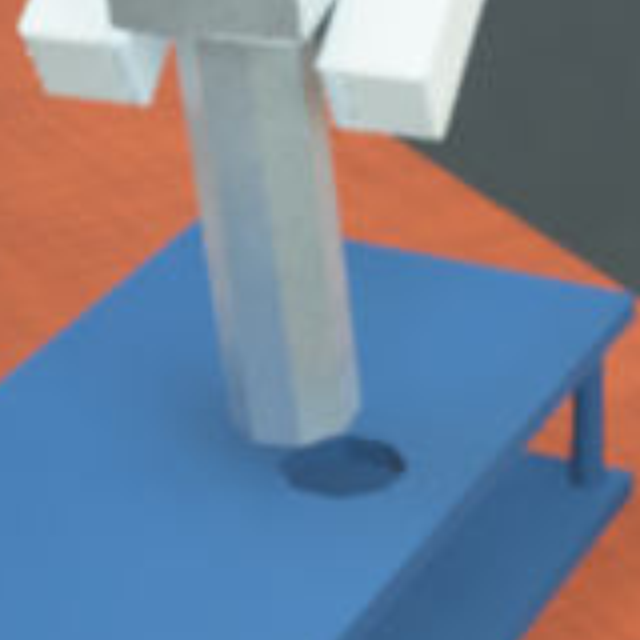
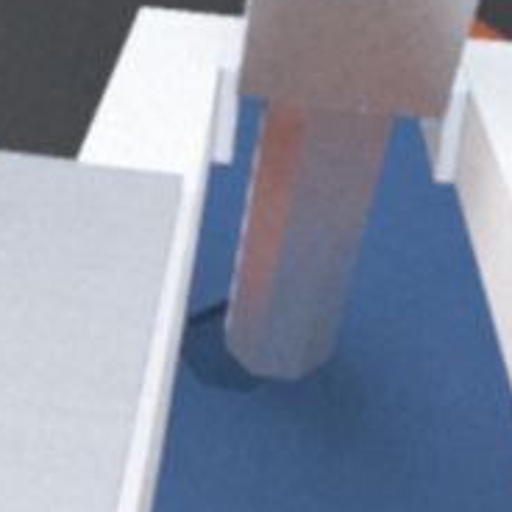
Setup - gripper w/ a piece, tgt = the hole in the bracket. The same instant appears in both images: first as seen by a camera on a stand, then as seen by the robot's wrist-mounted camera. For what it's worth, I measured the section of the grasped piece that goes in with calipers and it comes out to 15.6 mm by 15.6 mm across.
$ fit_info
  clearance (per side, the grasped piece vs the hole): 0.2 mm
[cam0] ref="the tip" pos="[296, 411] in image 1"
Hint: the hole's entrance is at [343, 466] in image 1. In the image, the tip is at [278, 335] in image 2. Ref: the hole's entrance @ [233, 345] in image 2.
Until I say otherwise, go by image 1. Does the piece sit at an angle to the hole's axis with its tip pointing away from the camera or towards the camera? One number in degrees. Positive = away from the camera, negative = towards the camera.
4.0
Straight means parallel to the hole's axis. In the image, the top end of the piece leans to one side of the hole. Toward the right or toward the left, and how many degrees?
Toward the left, 3.9°
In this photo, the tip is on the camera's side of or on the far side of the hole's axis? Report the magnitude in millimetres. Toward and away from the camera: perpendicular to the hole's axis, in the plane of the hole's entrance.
Far side, 3.3 mm
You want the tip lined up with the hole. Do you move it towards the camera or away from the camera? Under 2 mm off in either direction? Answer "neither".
Towards
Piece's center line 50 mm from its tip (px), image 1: [249, 67]
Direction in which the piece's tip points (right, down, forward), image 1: [0.00, 0.80, 0.60]
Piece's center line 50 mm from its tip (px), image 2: [329, 99]
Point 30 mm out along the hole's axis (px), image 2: [245, 236]
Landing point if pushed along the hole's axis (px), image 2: [274, 356]
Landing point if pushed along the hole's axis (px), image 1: [298, 455]
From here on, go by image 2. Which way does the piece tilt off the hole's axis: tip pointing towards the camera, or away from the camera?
Towards
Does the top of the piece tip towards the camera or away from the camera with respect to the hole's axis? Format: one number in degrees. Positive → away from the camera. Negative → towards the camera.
5.2
